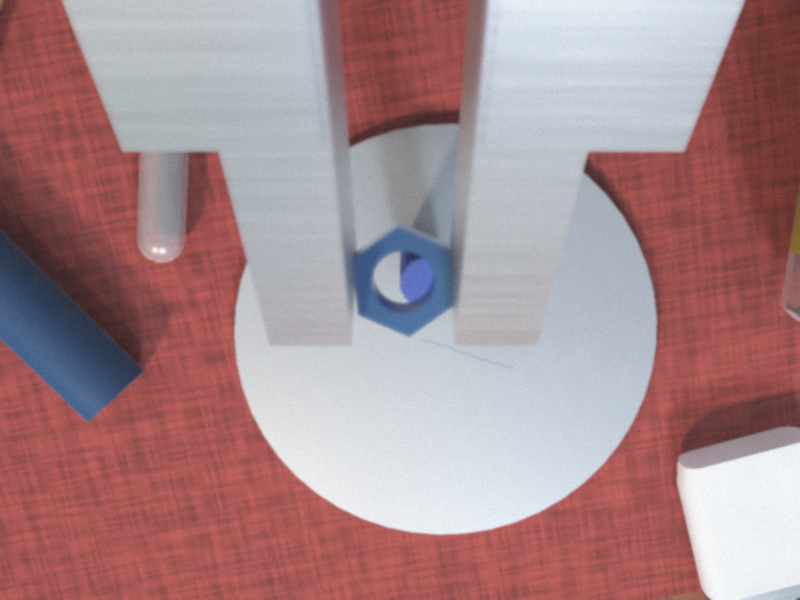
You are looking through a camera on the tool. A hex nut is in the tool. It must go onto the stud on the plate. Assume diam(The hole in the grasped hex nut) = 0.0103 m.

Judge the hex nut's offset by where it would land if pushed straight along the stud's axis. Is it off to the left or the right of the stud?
left
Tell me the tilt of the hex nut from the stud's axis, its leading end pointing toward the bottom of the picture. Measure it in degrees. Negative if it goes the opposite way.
0
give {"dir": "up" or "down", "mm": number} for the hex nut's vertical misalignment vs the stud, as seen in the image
{"dir": "up", "mm": 3.2}
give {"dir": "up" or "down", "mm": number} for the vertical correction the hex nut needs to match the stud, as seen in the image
{"dir": "down", "mm": 3.2}
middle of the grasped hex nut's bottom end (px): (403, 273)
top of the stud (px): (425, 282)
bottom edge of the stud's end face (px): (425, 307)
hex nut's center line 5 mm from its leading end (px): (403, 278)
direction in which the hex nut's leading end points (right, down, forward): [0.00, -0.20, 0.98]
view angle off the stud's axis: 10°
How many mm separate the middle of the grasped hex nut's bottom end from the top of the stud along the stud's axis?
Unclear from nearly end-on: probably 1 to 16 mm. A side view would help.
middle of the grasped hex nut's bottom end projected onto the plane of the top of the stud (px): (403, 265)
